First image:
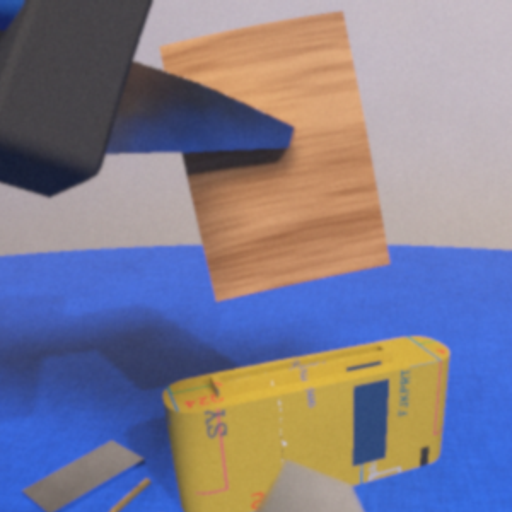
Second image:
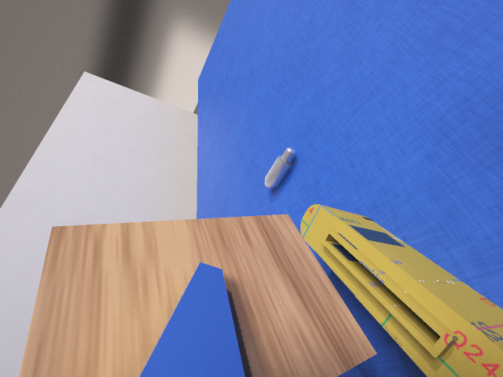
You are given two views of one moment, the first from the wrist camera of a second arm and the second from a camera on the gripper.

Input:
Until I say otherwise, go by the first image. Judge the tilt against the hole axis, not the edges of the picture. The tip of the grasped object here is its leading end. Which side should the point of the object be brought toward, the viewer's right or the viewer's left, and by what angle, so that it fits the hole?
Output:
The viewer's left, 10°
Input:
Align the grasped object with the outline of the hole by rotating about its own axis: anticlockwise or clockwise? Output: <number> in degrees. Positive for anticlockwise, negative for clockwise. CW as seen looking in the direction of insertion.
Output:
16
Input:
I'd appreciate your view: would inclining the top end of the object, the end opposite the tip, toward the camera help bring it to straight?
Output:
Yes
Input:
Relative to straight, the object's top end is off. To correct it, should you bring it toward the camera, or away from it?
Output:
toward
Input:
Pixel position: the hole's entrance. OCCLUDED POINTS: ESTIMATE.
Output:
(304, 362)
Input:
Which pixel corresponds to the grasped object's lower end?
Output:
(303, 281)
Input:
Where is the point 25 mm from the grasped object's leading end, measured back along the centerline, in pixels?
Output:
(288, 207)
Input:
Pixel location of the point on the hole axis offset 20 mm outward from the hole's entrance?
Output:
(302, 308)
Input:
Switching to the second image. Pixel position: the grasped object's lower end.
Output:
(322, 271)
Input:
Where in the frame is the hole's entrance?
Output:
(368, 276)
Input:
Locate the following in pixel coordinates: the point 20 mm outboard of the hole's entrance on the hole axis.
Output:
(338, 274)
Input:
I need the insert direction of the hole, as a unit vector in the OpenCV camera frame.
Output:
[0.85, 0.22, 0.47]
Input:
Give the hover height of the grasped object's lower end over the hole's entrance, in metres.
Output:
0.029 m
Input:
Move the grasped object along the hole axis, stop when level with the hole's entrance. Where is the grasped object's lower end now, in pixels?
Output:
(369, 275)
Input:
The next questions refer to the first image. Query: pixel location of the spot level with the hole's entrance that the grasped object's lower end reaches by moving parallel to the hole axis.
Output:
(305, 363)
